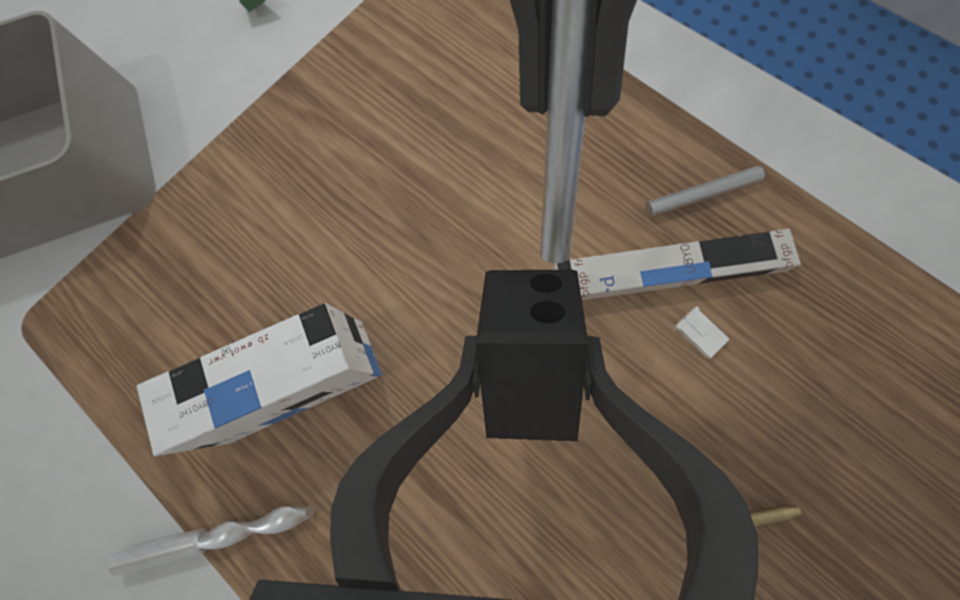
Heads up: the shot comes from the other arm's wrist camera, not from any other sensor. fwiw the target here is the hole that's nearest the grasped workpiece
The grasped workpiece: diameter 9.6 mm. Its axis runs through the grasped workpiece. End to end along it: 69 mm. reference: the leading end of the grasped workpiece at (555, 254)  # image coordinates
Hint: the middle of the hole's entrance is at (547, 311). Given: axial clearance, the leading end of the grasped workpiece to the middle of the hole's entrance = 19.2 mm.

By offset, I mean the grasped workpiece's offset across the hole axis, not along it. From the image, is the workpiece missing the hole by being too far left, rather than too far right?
No

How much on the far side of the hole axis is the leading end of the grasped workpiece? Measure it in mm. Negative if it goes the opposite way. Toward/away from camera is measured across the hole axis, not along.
+5.3

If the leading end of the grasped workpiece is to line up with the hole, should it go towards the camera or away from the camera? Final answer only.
towards

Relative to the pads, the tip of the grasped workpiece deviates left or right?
left

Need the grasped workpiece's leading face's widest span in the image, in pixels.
31

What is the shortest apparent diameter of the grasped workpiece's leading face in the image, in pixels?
17

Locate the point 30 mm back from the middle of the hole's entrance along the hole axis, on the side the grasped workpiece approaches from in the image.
(549, 232)

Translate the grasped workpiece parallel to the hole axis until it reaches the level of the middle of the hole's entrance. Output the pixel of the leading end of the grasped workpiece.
(553, 302)

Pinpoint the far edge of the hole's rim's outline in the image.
(547, 300)

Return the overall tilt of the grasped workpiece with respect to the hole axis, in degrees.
2

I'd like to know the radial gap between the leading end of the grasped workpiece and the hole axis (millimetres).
5.6
